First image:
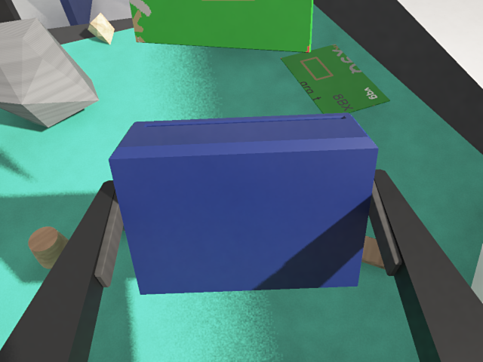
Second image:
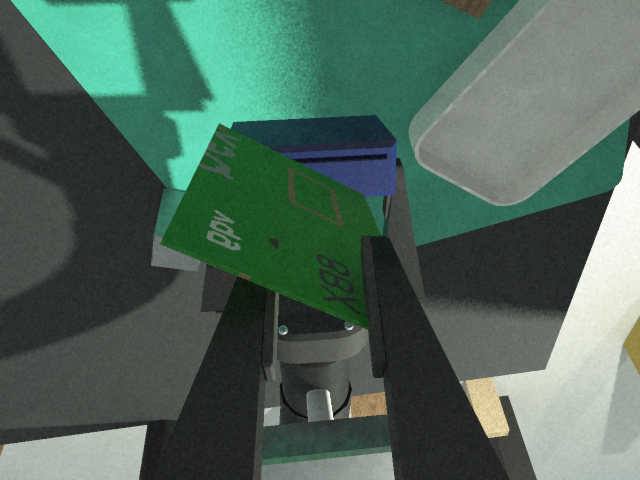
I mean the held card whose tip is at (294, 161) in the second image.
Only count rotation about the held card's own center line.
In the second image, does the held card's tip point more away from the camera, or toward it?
Away
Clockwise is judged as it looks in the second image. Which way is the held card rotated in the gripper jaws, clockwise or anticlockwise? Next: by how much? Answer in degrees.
30 deg clockwise
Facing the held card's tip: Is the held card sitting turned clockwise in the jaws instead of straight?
No
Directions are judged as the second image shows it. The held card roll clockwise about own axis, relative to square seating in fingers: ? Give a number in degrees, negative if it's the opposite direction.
30
